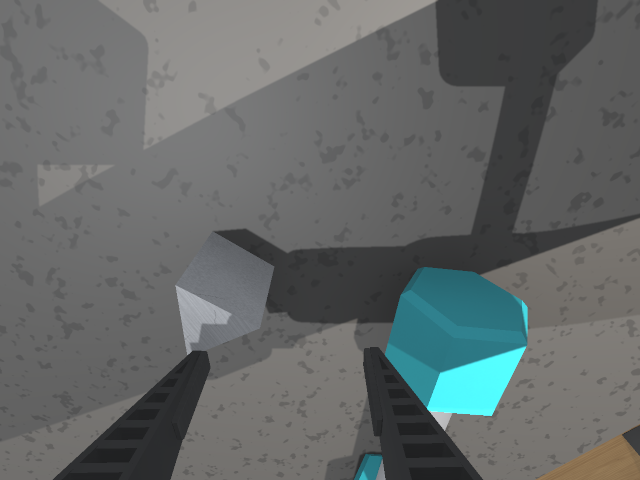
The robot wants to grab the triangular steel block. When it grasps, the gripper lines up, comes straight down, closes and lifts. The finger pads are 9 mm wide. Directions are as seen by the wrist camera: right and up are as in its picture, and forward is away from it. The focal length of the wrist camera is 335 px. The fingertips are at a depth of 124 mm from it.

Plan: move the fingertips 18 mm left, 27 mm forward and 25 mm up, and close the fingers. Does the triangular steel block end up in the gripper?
Yes.

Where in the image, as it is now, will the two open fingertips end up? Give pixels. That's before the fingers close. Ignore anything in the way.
(189, 283) and (315, 280)

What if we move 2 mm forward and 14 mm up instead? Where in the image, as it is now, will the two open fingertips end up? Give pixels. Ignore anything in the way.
(210, 320) and (362, 318)

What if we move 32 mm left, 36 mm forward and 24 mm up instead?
(168, 280) and (287, 278)

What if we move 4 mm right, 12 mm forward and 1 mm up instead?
(228, 345) and (368, 342)
